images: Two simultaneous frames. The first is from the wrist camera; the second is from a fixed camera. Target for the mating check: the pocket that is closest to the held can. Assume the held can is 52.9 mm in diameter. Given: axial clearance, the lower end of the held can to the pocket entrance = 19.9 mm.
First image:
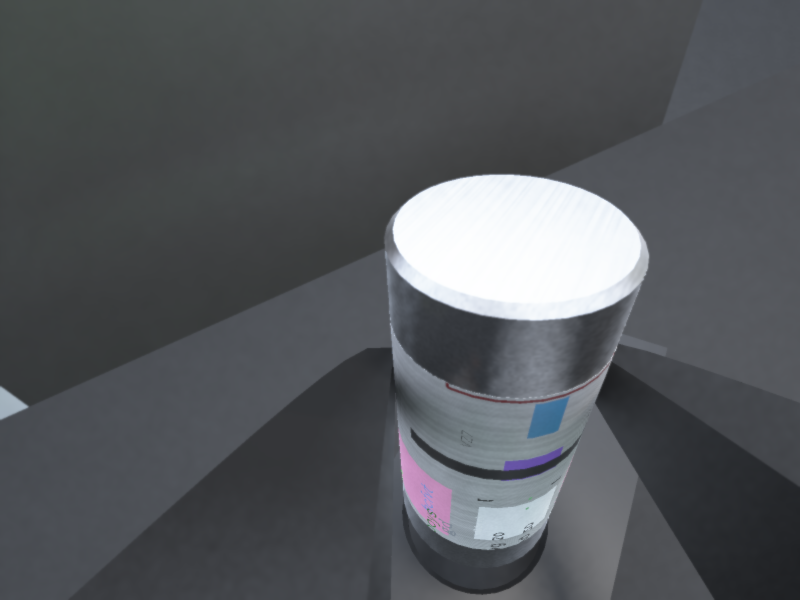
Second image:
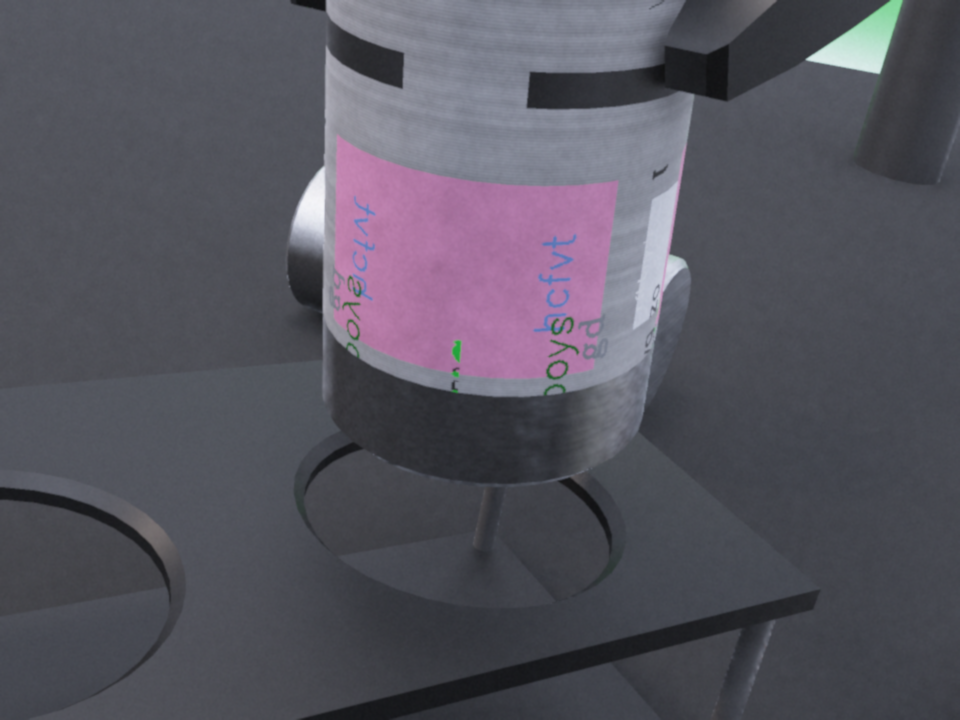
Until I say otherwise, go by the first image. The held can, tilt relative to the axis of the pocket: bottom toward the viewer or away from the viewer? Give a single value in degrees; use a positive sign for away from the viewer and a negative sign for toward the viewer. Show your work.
Bottom at x=474, y=491
50 mm back along its center line: x=485, y=410
If it were straight, that would be at x=476, y=426
The difference has a component of 17.0 px away from the viewer
At about 3.06 px/mm, that's 17.0 / 3.06 = 5.6 mm
Its top leans asin(5.6 / 50) = 6° that way, so its bottom points toward the viewer
Answer: -6

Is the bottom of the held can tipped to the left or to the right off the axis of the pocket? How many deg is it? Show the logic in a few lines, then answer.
Bottom at x=474, y=491
50 mm back along its center line: x=485, y=410
If it were straight, that would be at x=476, y=426
The difference has a component of 8.5 px to the right
At about 3.44 px/mm, that's 8.5 / 3.44 = 2.5 mm
Its top leans asin(2.5 / 50) = 3° that way, so its bottom points to the left
Answer: 3° left
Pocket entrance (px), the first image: x=473, y=509
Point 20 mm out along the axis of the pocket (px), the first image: x=474, y=491
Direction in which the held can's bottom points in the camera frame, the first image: [0.04, 0.76, 0.65]
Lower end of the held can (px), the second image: x=482, y=401
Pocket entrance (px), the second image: x=461, y=501
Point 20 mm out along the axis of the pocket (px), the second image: x=482, y=401
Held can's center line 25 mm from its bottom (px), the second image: x=493, y=265
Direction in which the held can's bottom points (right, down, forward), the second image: [-0.07, 0.87, 0.49]
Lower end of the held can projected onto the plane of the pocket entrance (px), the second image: x=461, y=501
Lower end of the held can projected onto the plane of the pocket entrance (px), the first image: x=473, y=509
